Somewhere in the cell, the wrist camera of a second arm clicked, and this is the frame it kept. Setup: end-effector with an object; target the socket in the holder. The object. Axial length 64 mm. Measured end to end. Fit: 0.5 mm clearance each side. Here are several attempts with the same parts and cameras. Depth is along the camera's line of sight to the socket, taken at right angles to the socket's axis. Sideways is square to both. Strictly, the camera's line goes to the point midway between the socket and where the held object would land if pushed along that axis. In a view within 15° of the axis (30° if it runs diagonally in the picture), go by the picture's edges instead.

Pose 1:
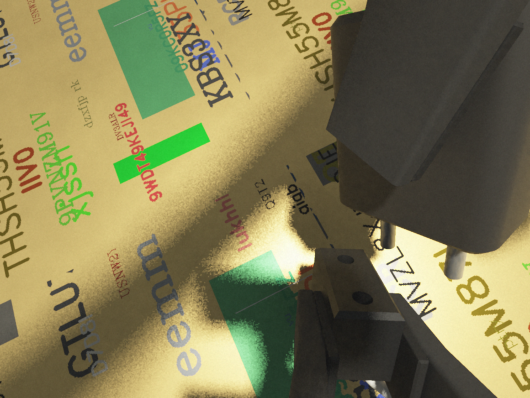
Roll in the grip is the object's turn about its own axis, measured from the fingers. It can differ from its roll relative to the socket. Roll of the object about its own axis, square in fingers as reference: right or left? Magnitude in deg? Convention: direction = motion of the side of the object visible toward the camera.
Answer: 4° right

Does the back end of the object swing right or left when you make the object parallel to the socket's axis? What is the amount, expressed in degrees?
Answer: 7° right

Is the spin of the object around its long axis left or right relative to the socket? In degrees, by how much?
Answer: 37° right
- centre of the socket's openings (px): (353,276)
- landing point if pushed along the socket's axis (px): (412,279)
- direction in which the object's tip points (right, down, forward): [0.16, 0.87, 0.46]
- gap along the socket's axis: 6.7 mm

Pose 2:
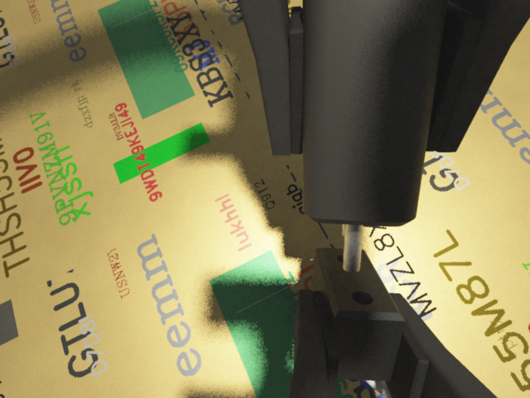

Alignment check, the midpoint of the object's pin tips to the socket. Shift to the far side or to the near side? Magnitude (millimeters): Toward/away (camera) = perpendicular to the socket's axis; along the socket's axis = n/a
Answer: 0.8 mm to the near side

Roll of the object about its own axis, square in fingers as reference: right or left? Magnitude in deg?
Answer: 7° left

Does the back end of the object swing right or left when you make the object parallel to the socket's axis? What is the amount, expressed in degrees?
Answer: 4° right

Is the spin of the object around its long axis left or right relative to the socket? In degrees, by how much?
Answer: 12° left
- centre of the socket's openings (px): (353,276)
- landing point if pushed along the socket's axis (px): (346,273)
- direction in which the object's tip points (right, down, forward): [0.04, 0.94, 0.35]
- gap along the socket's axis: 7.7 mm

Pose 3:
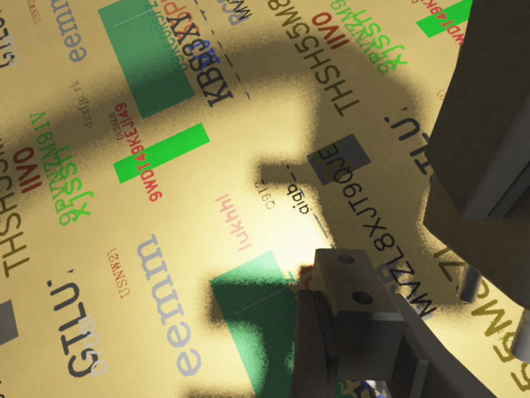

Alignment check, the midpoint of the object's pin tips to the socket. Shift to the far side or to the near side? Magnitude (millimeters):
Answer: 1.2 mm to the far side

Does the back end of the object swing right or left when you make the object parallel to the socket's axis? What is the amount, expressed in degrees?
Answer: 1° right

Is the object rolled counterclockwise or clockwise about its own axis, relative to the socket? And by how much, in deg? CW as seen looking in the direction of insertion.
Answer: 0°
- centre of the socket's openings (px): (353,276)
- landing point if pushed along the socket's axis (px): (489,326)
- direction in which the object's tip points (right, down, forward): [-0.04, 0.95, 0.31]
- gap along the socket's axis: 0.7 mm

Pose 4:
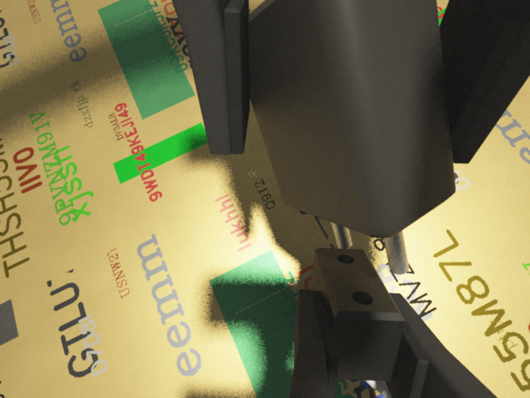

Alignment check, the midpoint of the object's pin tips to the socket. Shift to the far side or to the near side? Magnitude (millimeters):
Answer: 3.7 mm to the far side

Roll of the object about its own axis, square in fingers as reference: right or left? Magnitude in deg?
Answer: 30° right

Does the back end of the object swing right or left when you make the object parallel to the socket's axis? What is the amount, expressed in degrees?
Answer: 18° right

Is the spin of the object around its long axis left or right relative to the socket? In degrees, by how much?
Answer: 30° right
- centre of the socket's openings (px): (353,276)
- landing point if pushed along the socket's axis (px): (364,286)
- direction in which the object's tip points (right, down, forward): [0.30, 0.89, 0.33]
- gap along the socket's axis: 9.6 mm

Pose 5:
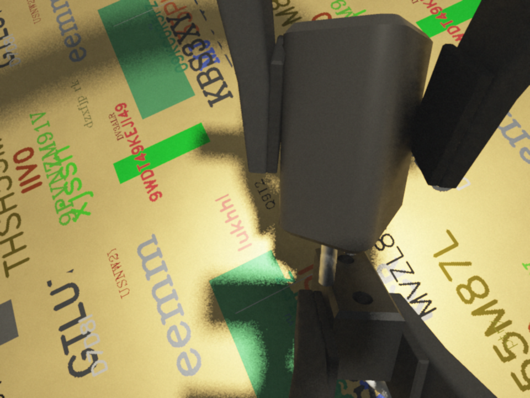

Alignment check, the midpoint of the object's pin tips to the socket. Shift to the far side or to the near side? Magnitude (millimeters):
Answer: 2.8 mm to the near side

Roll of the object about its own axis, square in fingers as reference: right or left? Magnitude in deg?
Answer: 30° left

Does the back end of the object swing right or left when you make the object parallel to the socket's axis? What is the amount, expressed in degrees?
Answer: 1° right

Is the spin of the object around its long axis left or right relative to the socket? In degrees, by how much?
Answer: 34° left
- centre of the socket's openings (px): (353,276)
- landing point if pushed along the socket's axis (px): (338,268)
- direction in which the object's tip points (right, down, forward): [0.00, 0.93, 0.37]
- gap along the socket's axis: 0.6 mm

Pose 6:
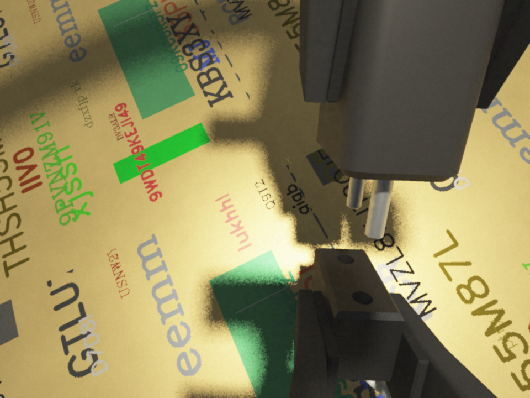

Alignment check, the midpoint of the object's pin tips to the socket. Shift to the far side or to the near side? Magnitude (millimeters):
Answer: 0.0 mm

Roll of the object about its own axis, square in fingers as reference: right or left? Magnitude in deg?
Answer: 0°

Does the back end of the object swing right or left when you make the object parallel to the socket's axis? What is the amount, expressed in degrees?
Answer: 0°

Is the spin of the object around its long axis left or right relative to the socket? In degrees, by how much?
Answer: 0°
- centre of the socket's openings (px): (353,276)
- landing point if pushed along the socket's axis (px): (353,276)
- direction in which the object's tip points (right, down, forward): [-0.03, 0.94, 0.35]
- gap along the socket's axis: 18.3 mm

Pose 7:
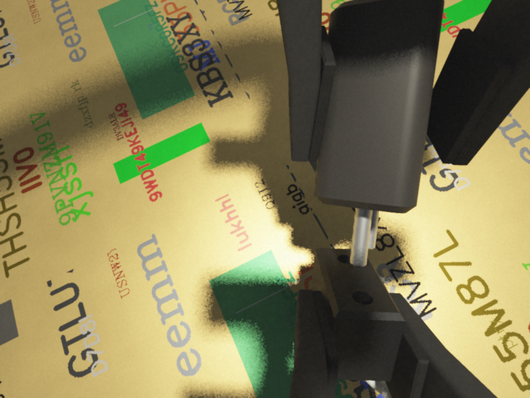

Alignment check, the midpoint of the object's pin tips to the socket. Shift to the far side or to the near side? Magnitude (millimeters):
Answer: 4.6 mm to the near side

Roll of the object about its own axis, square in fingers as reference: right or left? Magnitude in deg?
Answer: 26° left

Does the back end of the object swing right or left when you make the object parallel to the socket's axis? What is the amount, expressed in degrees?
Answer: 3° right

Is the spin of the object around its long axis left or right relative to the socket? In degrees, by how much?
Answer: 26° left
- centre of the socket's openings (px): (353,276)
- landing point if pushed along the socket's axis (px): (360,269)
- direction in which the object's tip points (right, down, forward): [-0.06, 0.99, 0.14]
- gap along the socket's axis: 5.0 mm

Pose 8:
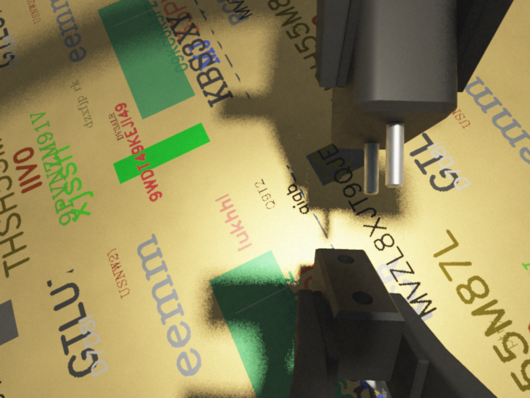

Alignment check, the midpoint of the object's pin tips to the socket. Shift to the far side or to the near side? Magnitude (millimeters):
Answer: 8.8 mm to the near side

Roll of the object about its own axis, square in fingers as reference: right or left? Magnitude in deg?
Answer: 0°

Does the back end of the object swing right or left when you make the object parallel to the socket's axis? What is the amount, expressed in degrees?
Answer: 8° right

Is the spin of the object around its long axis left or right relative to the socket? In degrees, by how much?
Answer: 2° left
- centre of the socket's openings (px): (353,276)
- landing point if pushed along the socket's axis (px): (368,264)
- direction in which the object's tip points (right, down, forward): [-0.04, 1.00, -0.08]
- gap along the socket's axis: 24.5 mm
